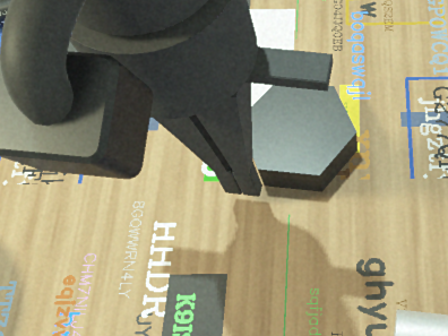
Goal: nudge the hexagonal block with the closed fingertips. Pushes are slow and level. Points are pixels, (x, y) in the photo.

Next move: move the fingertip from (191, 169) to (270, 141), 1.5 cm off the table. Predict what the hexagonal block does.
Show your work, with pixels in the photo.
In the photo, it goes mostly right.
The center of mass is at (299, 135).
The push's line passes through the center of mass.
Pushing right, through the center of mass, slides it with almost no turn.
Answer: It slides along with almost no turn.
